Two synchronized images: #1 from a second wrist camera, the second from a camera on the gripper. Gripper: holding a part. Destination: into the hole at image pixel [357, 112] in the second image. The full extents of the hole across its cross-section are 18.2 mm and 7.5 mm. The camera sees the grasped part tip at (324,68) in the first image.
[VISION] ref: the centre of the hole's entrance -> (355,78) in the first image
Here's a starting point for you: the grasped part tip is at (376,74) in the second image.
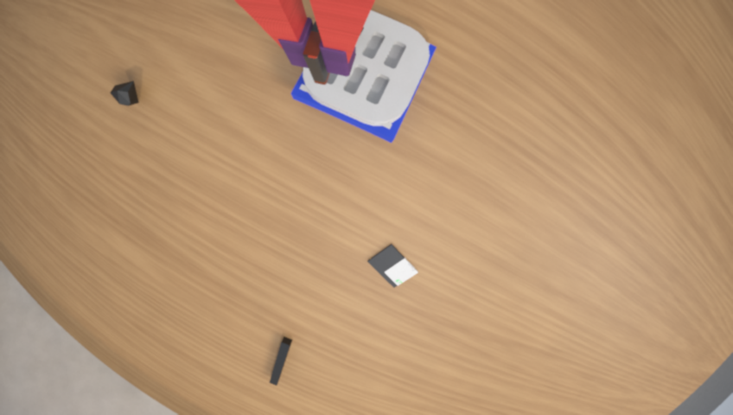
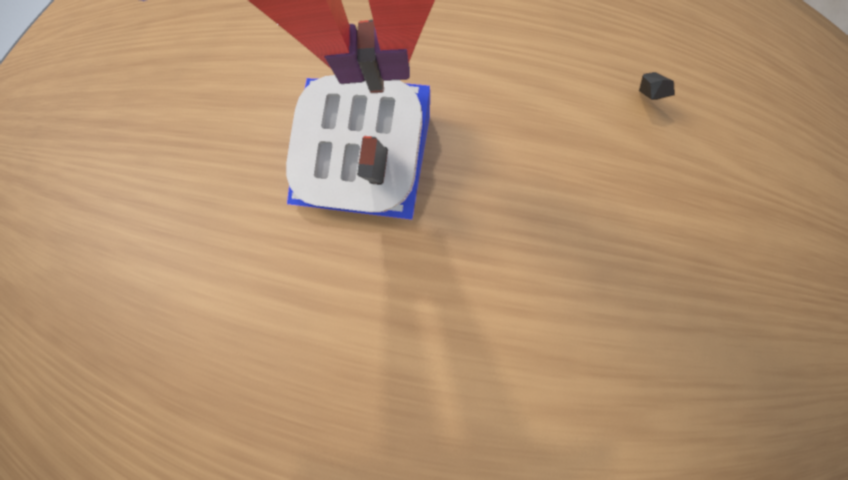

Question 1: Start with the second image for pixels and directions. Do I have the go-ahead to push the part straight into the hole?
No. Swing the part's tail end 3 deg left and 2 deg down in the image, pivoting on its tip. Roll it 10 deg clockwise, as seen from its tail end. Shift the part 13.4 mm left and 9.2 mm down in the image. Then push it straight in.
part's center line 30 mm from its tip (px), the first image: (316,39)
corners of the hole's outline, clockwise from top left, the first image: (356,62), (368,68), (354,95), (342,89)
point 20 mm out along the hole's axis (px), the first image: (357,63)
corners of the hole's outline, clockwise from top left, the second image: (352,94), (368,95), (362,131), (347,130)
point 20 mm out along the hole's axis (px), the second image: (347,100)
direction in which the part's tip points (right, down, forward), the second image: [0.00, 0.00, 1.00]
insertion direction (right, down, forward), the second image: [0.06, -0.04, 1.00]
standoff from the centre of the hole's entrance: 24.7 mm
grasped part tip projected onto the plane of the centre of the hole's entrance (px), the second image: (385,93)
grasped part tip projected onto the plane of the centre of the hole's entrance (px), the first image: (327,86)

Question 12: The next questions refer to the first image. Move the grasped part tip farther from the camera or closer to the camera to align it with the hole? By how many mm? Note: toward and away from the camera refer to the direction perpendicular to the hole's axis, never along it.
farther, 4.4 mm

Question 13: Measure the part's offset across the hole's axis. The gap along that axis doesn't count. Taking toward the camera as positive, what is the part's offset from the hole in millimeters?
4.4 mm
